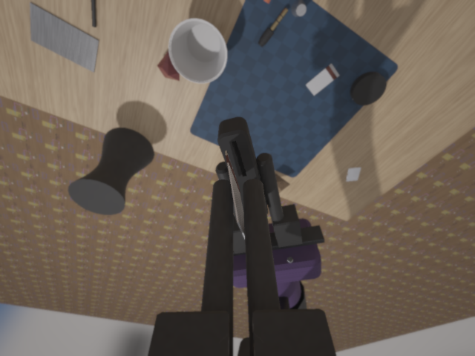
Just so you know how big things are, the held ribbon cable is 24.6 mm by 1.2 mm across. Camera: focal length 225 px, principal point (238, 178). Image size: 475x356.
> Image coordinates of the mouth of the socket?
(239, 160)
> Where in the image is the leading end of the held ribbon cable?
(231, 166)
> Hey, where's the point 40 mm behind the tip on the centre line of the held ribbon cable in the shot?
(242, 226)
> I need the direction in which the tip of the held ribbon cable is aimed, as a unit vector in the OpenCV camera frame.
[-0.14, -0.69, 0.71]
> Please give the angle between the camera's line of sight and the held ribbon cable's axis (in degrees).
42°
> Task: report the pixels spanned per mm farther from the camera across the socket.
1.4
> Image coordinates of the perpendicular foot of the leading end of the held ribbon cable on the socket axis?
(239, 163)
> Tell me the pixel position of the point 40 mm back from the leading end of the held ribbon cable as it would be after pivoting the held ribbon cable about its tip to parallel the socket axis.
(231, 225)
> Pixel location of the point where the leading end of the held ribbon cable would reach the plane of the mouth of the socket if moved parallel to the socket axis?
(231, 162)
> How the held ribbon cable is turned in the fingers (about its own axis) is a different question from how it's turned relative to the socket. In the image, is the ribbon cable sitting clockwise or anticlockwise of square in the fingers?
anticlockwise
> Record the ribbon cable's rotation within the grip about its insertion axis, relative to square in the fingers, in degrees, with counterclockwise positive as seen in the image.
+13°
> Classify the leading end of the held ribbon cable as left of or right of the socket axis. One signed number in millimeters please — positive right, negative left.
-4.5
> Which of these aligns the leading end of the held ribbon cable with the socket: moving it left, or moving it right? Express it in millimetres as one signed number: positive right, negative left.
4.5
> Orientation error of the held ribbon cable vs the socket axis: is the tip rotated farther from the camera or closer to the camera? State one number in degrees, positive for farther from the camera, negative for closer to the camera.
-2
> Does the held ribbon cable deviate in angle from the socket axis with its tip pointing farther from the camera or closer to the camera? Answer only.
closer
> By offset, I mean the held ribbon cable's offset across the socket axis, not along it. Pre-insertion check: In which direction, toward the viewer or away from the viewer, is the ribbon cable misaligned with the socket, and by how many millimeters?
Away from the viewer, 2.1 mm
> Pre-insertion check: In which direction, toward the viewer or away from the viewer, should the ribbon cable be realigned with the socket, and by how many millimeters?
Toward the viewer, 2.1 mm
